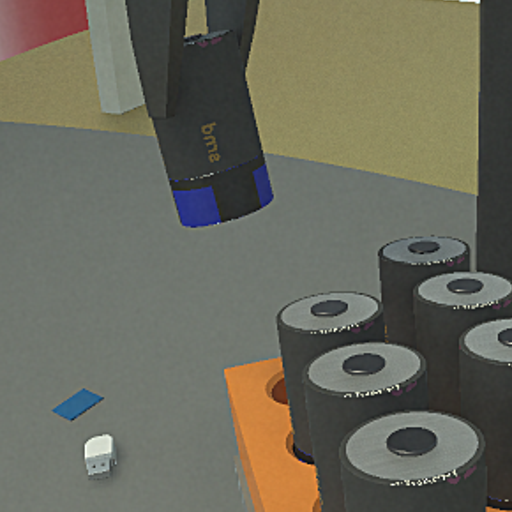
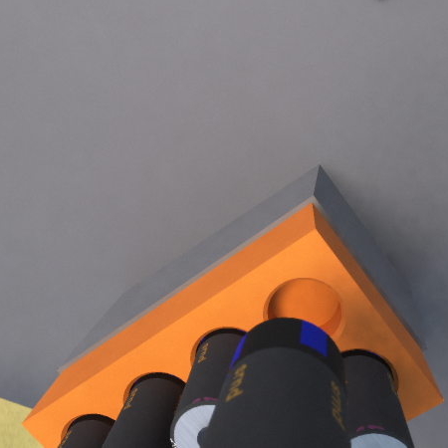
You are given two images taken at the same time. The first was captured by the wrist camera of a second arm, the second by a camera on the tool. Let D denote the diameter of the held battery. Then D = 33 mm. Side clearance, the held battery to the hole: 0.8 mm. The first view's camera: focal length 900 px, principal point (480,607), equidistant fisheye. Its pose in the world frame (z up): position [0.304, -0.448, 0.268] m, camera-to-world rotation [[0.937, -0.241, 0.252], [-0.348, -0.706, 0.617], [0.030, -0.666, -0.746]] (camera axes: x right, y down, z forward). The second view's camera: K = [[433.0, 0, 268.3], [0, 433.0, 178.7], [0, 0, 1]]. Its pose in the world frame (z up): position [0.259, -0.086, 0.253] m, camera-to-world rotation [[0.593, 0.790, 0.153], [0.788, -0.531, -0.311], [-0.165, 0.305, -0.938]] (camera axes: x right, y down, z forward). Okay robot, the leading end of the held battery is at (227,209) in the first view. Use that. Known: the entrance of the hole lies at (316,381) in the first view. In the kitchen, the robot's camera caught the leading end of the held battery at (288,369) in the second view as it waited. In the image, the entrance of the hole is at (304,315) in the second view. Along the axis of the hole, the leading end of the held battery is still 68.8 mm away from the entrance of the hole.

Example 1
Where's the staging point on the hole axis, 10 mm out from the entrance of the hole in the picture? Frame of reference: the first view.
(313,357)
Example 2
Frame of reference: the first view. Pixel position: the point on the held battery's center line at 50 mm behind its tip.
(192,73)
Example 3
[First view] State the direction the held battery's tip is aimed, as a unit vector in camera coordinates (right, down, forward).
[0.13, 0.72, 0.68]
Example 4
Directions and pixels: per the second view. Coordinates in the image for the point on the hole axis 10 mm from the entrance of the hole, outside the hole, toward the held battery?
(304,328)
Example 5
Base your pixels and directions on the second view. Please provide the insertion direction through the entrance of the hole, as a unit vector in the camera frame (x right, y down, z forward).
[0.06, -0.23, 0.97]
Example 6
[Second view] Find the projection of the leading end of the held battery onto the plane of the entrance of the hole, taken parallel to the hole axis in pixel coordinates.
(290,268)
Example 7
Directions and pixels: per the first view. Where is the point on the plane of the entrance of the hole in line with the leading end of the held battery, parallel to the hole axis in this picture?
(253,384)
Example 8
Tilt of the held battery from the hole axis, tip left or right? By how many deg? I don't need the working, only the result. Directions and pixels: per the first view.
right, 7°
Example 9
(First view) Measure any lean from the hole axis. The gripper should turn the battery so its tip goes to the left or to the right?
So the tip goes to the left.
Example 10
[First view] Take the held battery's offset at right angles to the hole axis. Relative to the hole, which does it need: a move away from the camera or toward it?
toward
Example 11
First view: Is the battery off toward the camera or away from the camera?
away from the camera
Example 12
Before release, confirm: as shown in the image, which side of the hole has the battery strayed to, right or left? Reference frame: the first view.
Left
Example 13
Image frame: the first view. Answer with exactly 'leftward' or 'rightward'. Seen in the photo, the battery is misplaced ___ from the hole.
leftward
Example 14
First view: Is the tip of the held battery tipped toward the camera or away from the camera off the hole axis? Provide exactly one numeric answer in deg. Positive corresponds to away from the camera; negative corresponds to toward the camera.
0
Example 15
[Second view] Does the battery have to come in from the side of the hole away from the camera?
No
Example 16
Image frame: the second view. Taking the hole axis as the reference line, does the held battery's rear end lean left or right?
left
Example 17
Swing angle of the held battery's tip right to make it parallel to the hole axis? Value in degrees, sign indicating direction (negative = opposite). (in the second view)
-4
